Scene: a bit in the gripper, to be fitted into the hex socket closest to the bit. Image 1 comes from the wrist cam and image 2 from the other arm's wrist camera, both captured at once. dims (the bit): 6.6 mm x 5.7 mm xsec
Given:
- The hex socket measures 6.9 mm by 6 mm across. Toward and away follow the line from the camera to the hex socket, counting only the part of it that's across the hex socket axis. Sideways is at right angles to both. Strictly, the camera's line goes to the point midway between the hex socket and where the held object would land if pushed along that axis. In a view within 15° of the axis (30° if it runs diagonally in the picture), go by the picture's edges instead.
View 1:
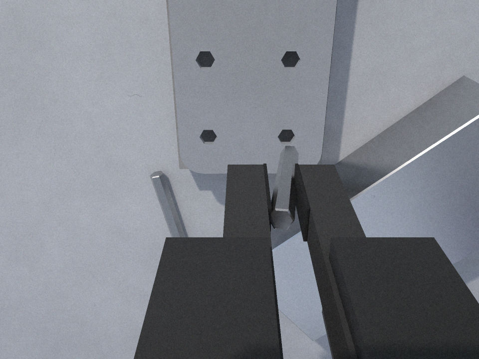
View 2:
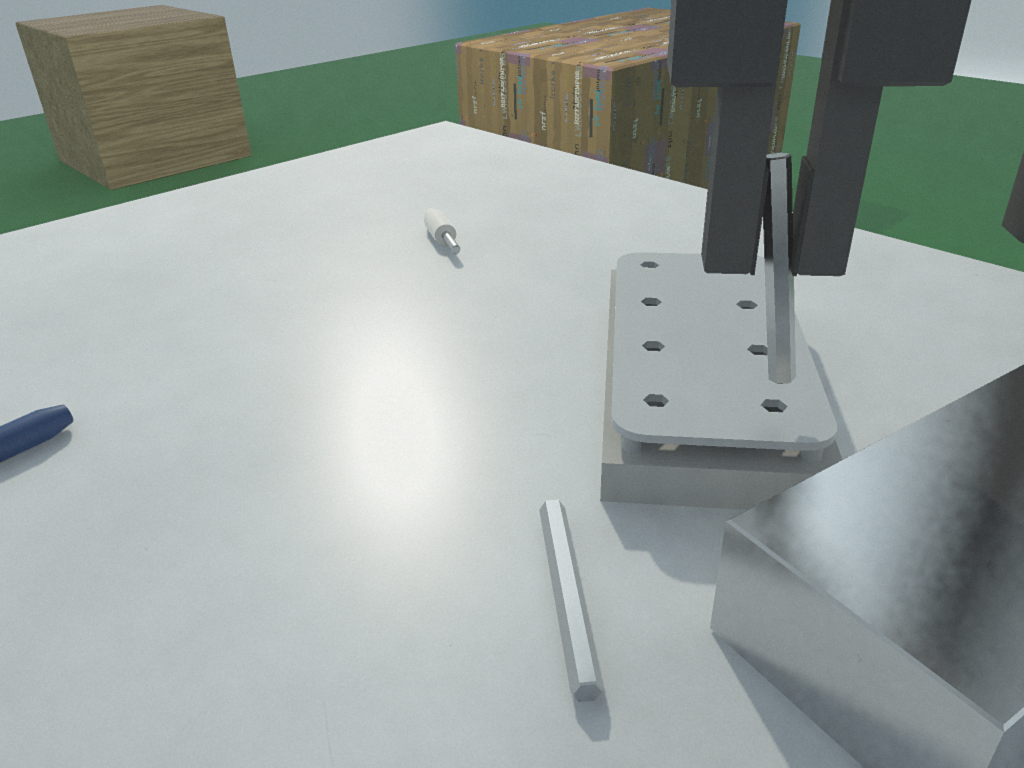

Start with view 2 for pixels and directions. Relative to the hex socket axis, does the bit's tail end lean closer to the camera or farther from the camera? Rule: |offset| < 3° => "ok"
farther
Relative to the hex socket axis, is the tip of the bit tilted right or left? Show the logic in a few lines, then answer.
Tip at [782, 379]
50 mm back along its center line: [776, 178]
If it were straight, that would be at [816, 183]
The difference has a component of 40.7 px left
At about 4.74 px/mm, that's 40.7 / 4.74 = 8.6 mm
Its tail end leans asin(8.6 / 50) = 10° that way, so its tip points right
=> right
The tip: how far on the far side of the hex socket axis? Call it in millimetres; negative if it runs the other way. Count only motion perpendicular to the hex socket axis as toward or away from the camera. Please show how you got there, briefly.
View 2: tip at [782, 379], hex socket at [774, 405]
View 1: tip at [289, 153], hex socket at [286, 137]
Let g be the gap along the axis, d the offset away from view 2's camera, and s the offset to the right in view 2
s ≈ 0.9 mm
In view 2 it looks 6.8 mm out along the axis: 0.85 g + 0.53 d = 6.8
In view 1 it looks 6.0 mm out along the axis: 0.39 g - 0.8 d + 0.45 s = 6.0
Solving: g = 9.5 mm, d = -2.4 mm
=> -2.4
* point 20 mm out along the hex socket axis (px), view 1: [292, 159]
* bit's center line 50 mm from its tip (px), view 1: [282, 211]
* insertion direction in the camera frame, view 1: [0.00, -0.47, 0.88]
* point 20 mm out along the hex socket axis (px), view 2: [785, 337]
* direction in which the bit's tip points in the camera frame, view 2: [0.16, 0.90, 0.40]
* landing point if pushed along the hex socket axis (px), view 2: [776, 411]
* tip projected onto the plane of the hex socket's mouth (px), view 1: [287, 142]
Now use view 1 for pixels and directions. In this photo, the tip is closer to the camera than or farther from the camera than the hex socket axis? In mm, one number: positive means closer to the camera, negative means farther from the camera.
-2.4
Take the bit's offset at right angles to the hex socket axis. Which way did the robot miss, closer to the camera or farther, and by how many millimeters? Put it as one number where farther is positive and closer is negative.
+2.4 mm
